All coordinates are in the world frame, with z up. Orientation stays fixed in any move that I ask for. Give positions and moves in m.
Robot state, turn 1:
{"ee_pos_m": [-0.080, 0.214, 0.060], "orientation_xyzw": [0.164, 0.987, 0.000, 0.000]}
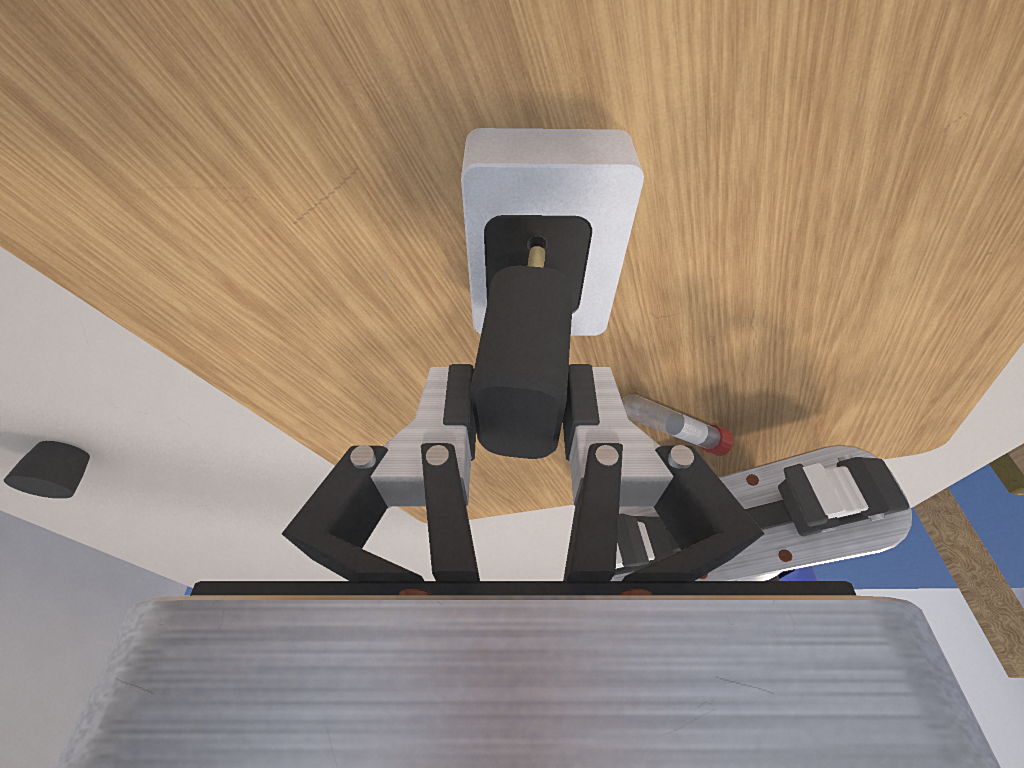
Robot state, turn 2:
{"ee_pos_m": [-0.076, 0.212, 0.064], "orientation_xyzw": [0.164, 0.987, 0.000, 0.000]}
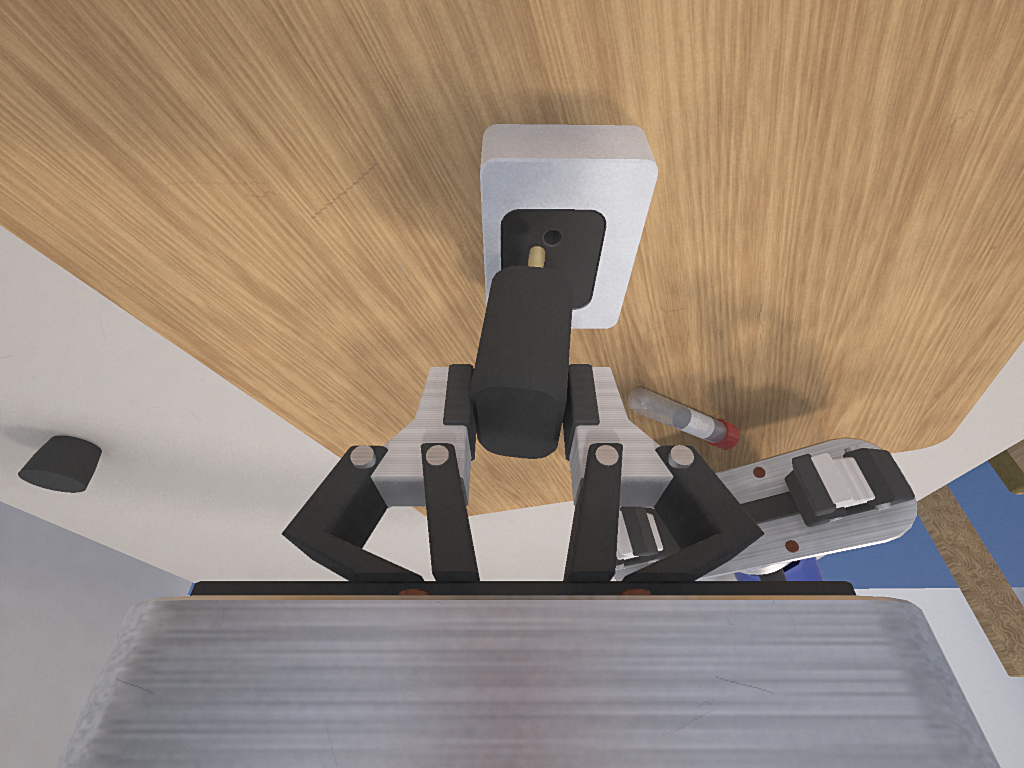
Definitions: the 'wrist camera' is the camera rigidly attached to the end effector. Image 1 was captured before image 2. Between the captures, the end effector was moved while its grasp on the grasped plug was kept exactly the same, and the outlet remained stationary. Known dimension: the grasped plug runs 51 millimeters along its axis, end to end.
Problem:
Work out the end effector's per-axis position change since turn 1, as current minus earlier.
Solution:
[0.004, -0.002, 0.004]
